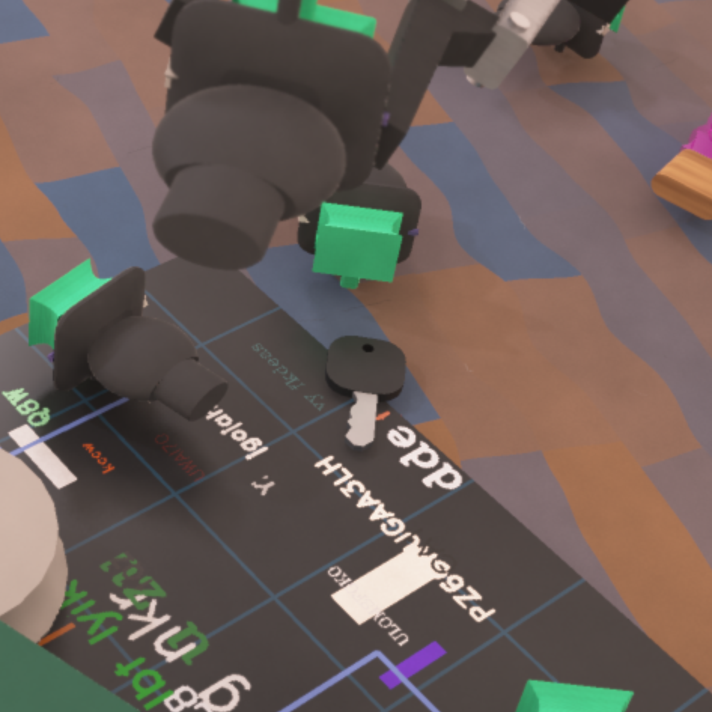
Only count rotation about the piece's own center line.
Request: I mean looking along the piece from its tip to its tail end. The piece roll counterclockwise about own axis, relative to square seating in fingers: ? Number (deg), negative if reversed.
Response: 20
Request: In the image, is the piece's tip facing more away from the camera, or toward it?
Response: Toward
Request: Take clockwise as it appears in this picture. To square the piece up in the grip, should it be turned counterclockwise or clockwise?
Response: Clockwise
